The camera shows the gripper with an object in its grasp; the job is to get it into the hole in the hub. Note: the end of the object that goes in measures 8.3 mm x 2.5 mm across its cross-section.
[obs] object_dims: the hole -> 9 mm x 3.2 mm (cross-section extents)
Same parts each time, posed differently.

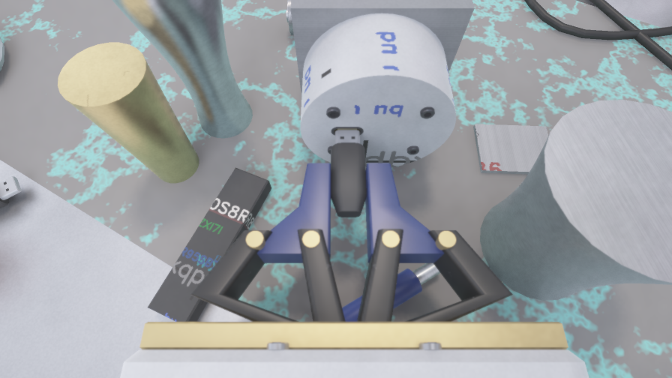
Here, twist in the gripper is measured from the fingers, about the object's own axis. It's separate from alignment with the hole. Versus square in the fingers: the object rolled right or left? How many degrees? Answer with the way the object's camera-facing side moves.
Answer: 0°
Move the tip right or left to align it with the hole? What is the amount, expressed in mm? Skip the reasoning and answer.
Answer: 0 mm
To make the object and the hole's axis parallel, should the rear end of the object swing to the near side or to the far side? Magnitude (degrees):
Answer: 0°
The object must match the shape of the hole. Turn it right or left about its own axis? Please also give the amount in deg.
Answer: 0°
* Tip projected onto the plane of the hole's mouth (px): (347, 131)
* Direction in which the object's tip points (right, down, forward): [0.00, -0.90, 0.43]

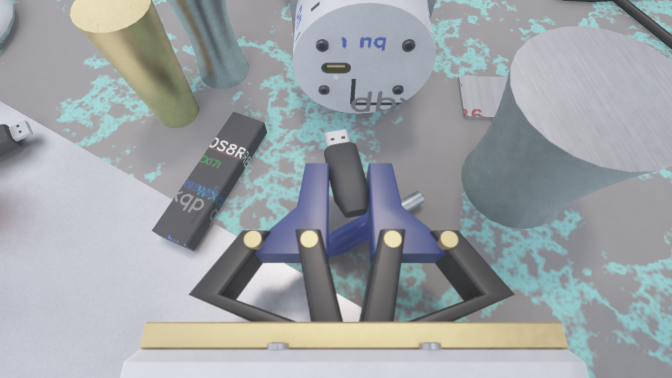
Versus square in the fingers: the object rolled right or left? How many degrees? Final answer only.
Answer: 0°
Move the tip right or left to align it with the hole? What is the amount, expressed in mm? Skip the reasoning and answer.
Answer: 0 mm
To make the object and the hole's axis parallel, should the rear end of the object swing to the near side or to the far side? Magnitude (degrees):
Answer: 0°
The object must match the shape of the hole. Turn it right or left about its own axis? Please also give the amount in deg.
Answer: 0°
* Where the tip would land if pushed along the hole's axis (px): (335, 71)
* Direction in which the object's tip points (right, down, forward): [-0.20, -0.89, 0.42]

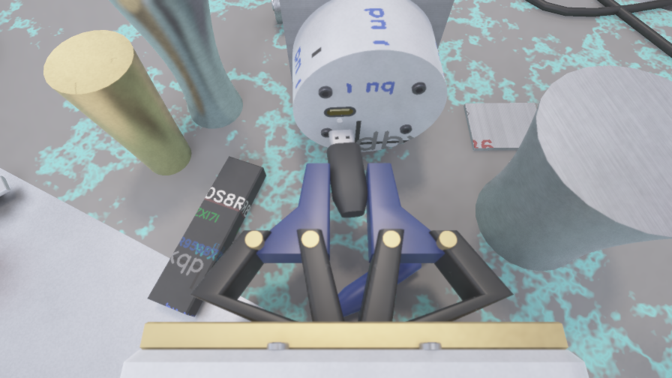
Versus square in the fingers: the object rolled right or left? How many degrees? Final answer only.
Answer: Right, 3°
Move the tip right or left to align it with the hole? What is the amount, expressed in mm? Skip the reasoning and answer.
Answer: 0 mm
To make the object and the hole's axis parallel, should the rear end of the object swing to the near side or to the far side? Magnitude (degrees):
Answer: 0°
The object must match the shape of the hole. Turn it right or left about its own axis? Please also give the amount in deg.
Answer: Left, 3°
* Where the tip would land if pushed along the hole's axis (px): (339, 116)
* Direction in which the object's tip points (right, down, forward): [-0.11, -0.90, 0.41]

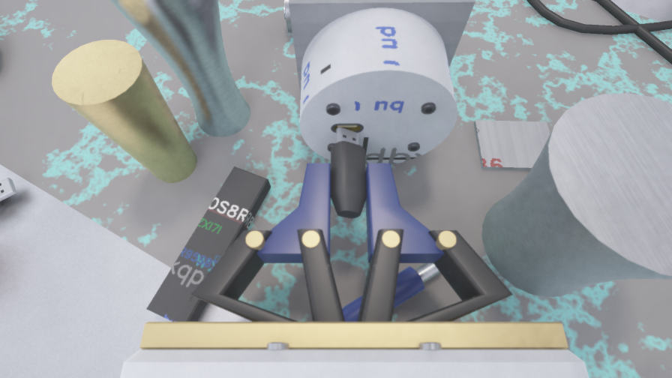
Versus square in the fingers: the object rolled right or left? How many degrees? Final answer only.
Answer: Right, 28°
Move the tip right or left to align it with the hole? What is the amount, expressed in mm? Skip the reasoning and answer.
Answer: 0 mm
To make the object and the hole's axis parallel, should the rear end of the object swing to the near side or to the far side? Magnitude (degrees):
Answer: 0°
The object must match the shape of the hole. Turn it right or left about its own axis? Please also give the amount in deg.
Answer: Left, 28°
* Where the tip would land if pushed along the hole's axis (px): (347, 131)
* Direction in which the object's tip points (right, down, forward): [0.00, -0.91, 0.42]

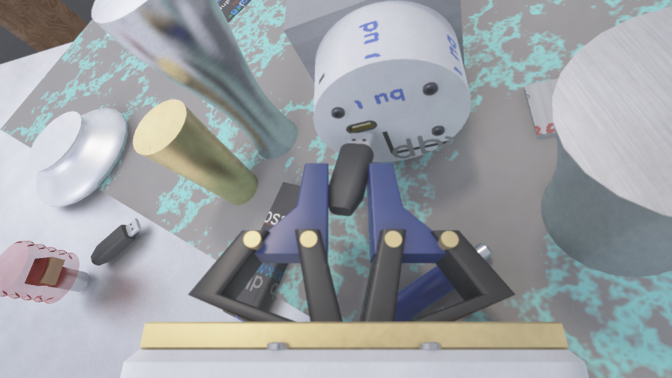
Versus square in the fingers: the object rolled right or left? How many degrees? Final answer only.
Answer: Left, 15°
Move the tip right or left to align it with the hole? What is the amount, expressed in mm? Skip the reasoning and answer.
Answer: 0 mm
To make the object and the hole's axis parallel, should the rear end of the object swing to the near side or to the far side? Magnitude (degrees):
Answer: Far side, 5°
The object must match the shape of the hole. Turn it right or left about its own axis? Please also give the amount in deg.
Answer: Left, 5°
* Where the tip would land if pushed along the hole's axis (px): (361, 127)
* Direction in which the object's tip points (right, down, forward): [0.25, -0.84, 0.48]

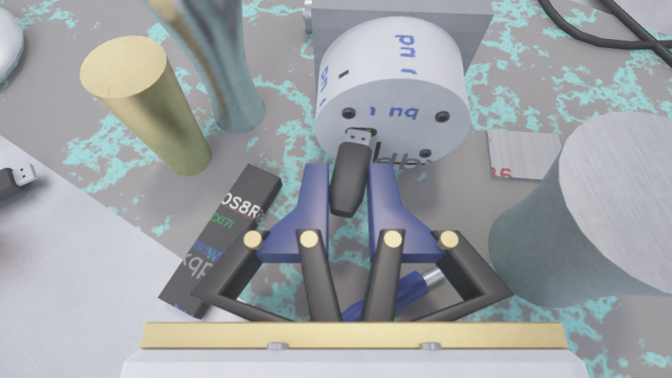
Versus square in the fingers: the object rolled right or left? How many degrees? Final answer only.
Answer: 0°
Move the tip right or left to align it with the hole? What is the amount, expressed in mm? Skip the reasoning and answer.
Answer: Right, 1 mm
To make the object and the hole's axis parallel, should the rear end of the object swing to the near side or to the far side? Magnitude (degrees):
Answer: 0°
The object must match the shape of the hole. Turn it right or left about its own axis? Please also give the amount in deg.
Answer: 0°
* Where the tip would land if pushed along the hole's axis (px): (359, 130)
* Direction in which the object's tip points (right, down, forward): [0.21, -0.90, 0.39]

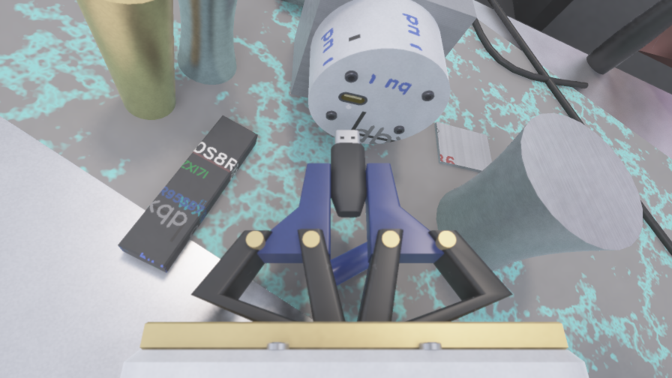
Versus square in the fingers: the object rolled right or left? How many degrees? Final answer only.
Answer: Right, 2°
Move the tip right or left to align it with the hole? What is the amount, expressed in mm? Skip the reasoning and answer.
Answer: Right, 2 mm
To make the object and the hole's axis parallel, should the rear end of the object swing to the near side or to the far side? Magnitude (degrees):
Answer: 0°
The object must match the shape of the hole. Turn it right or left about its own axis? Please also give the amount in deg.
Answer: Right, 16°
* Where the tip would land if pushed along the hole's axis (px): (346, 95)
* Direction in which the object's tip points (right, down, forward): [0.00, -0.90, 0.43]

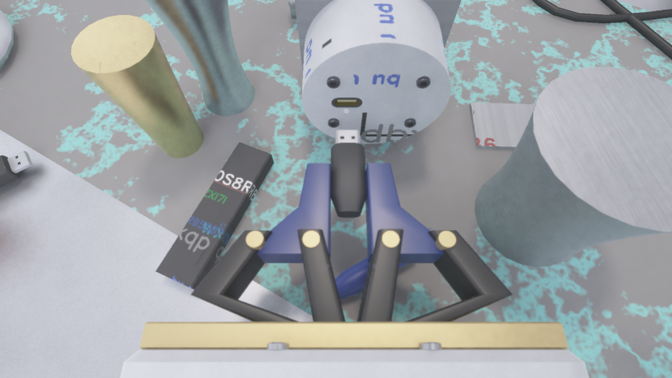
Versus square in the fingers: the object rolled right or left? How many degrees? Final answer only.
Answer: 0°
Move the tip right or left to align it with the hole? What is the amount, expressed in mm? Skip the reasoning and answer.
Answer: 0 mm
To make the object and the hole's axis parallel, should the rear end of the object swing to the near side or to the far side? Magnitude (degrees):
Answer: 0°
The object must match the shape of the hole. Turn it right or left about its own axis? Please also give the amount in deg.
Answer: 0°
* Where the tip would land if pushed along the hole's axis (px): (346, 102)
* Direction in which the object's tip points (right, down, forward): [0.00, -0.91, 0.42]
